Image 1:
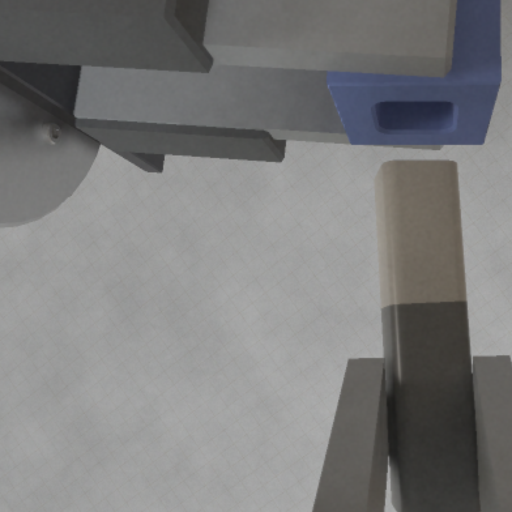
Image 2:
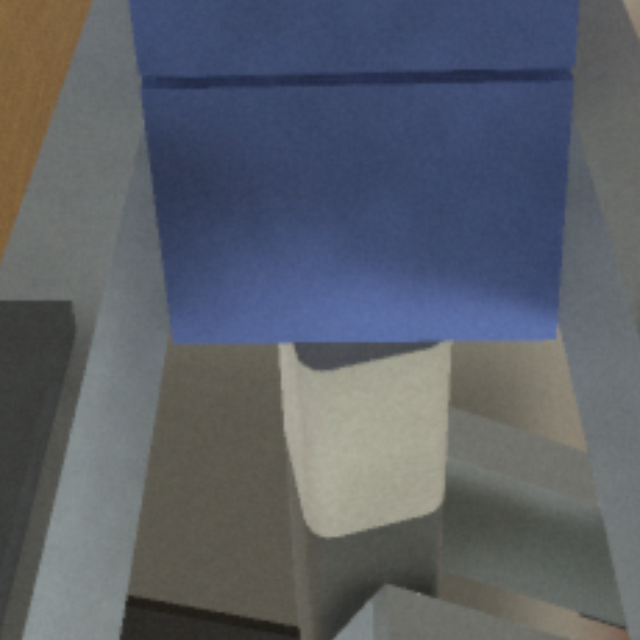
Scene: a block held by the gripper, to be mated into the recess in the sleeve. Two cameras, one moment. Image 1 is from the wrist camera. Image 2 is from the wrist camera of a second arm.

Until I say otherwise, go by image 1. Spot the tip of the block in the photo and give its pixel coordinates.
x=414, y=171
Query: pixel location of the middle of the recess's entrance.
x=415, y=119
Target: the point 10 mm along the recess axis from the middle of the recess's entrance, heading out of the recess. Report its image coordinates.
x=414, y=168
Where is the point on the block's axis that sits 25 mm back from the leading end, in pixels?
x=422, y=301
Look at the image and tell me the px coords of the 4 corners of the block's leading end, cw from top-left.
x=383, y=159, x=460, y=160, x=440, y=182, x=372, y=182
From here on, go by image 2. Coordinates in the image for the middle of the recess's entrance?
x=359, y=204
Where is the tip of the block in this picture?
x=360, y=290
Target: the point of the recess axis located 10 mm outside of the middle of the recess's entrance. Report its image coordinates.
x=361, y=286
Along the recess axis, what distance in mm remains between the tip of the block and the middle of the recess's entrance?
11 mm
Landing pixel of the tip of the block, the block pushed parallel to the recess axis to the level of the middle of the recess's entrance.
x=357, y=204
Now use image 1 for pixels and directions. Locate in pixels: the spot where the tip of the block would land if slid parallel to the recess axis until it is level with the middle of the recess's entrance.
x=414, y=119
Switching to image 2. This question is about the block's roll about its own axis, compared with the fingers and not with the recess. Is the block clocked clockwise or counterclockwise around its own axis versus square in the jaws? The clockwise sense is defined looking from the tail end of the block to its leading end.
Clockwise
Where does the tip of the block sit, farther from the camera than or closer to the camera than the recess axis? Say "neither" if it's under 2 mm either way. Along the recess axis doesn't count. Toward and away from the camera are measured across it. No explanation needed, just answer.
neither
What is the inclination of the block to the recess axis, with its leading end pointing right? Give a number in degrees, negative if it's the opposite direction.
0.7
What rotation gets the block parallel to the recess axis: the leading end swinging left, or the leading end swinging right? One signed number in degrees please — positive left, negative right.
0.7
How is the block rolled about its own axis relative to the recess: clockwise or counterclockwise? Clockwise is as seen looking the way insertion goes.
Clockwise
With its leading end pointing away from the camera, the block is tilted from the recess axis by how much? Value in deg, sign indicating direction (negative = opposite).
-4.3
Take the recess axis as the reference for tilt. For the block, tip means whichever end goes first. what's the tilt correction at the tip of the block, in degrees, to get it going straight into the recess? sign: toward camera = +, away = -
-4.3°
